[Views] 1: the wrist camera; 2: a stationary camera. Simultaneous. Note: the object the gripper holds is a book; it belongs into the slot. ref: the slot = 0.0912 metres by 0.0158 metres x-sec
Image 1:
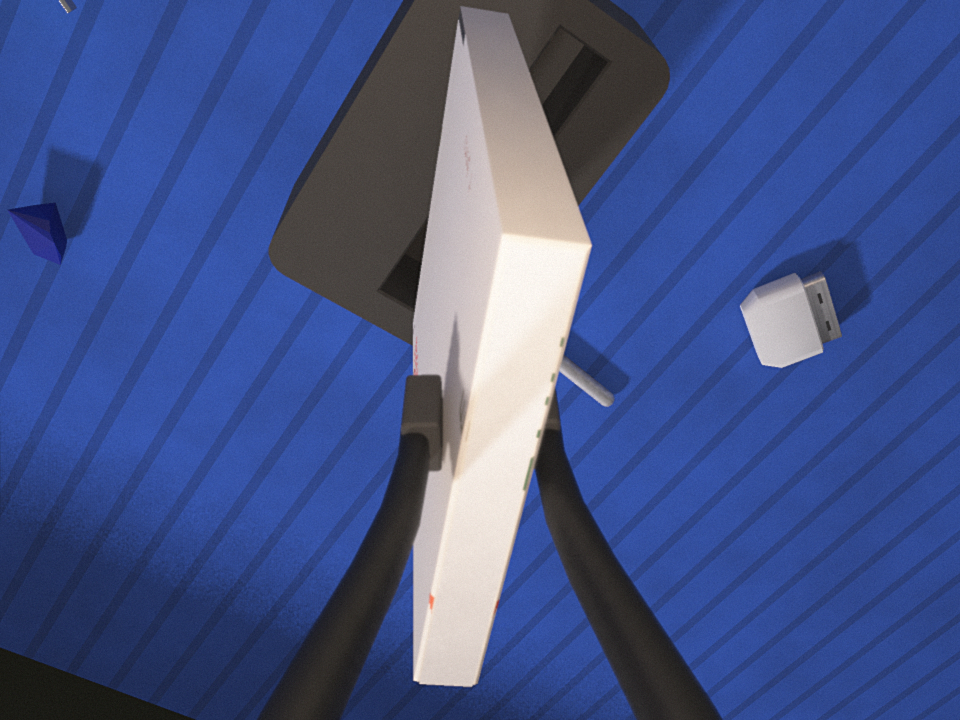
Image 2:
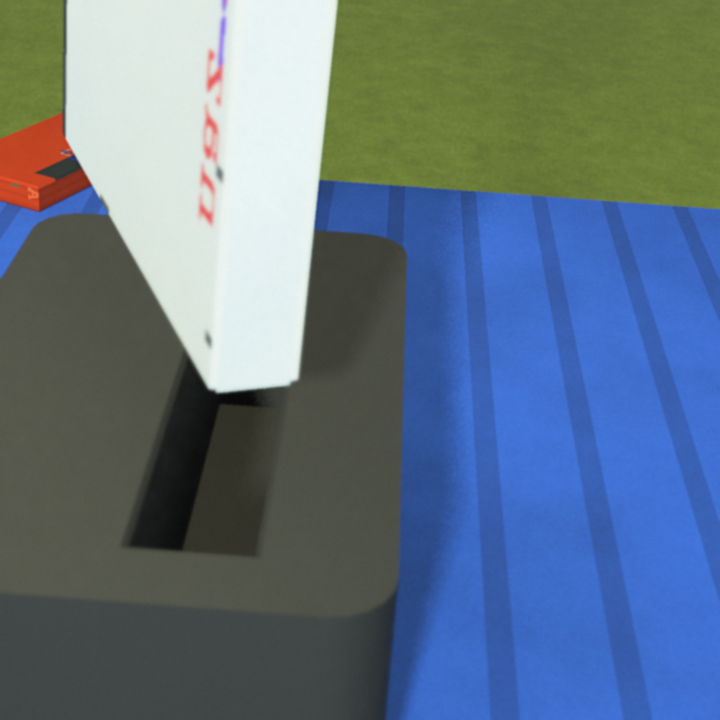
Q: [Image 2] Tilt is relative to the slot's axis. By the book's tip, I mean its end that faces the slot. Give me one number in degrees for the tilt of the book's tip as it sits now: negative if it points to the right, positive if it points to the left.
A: +3°
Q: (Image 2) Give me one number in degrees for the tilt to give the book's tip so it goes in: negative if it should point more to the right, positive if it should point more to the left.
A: -3°
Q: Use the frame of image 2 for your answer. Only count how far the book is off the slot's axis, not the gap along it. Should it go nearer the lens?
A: Yes
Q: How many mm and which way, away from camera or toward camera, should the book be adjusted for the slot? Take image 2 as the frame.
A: 3.8 mm toward the camera.
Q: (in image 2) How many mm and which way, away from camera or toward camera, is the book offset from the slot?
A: 3.8 mm away from the camera.
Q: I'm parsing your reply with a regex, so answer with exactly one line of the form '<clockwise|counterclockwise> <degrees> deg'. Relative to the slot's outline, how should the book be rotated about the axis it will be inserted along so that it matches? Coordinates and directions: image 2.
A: clockwise 24 deg
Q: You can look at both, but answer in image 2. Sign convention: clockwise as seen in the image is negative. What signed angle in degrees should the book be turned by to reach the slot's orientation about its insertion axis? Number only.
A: -24
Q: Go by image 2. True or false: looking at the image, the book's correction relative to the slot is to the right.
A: True
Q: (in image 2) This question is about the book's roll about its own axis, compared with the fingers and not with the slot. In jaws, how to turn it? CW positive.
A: -11°
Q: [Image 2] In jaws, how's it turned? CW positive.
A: +11°
